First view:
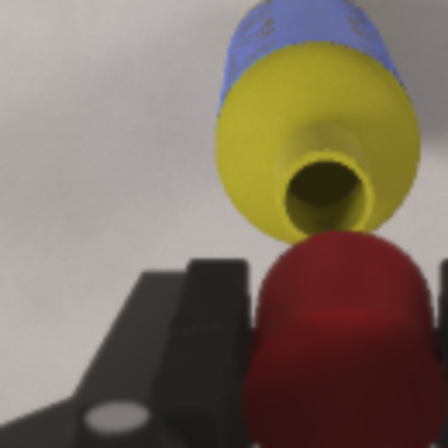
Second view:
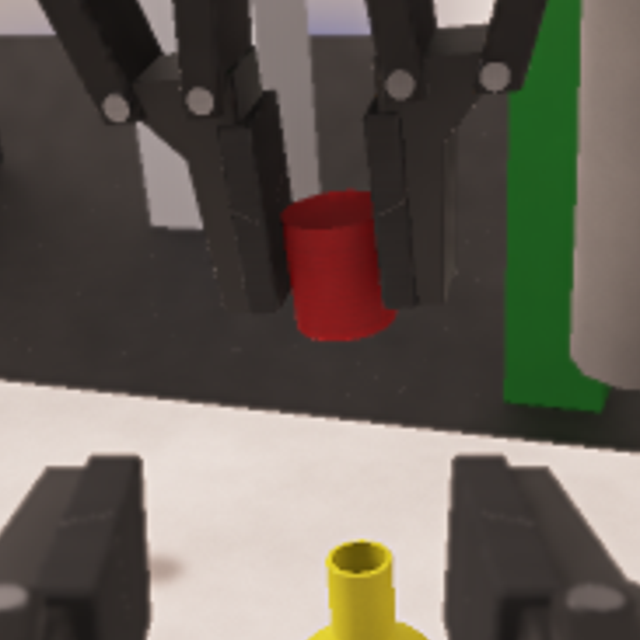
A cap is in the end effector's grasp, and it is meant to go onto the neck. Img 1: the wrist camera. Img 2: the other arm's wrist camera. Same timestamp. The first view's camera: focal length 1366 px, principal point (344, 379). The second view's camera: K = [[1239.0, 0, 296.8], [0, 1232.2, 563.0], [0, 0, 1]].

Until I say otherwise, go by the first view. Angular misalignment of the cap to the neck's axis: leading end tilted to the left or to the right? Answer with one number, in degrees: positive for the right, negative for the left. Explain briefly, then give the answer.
Leading end at (344, 313)
20 mm back along its center line: (344, 393)
If it were straight, that would be at (355, 386)
The difference has a component of 11.8 px to the left
At about 10.48 px/mm, that's 11.8 / 10.48 = 1.1 mm
Its back end leans asin(1.1 / 20) = 3° that way, so its leading end points to the right
=> +3
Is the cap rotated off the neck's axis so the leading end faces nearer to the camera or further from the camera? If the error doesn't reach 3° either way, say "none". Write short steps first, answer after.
If it were straight, the cap would be seen about 21° from end-on
It's seen about 22° from end-on
Its back end leans 22 - 21 = 1° further from the camera, so its leading end points nearer to the camera
=> none
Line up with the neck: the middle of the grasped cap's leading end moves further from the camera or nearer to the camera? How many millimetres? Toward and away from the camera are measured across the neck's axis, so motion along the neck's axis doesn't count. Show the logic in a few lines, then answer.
The first view: leading end at (344, 313), neck at (325, 200)
The second view: leading end at (346, 319), neck at (359, 557)
Let g be the gap along the axis, d the offset away from the first view's camera, and s the offset to the right in the first view
s ≈ 0.3 mm
In the first view it looks 12.4 mm out along the axis: 0.27 g + 0.96 d = 12.4
In the second view it looks 46.5 mm out along the axis: 0.83 g - 0.56 d - 0.04 s = 46.5
Solving: g = 54.4 mm, d = -2.4 mm
=> further, 2.4 mm
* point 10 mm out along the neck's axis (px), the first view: (328, 219)
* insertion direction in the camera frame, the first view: [-0.05, -0.39, 0.92]
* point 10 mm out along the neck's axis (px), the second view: (356, 518)
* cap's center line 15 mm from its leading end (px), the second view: (337, 246)
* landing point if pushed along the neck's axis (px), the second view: (361, 550)
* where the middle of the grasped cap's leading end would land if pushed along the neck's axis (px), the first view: (325, 182)
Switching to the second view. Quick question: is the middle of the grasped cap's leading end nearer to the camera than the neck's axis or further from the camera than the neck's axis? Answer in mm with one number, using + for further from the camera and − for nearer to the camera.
+2.6
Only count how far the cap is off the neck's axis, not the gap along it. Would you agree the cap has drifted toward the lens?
No
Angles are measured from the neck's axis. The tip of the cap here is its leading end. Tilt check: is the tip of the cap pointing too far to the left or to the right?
right
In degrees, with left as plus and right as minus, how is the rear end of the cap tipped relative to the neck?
+3°
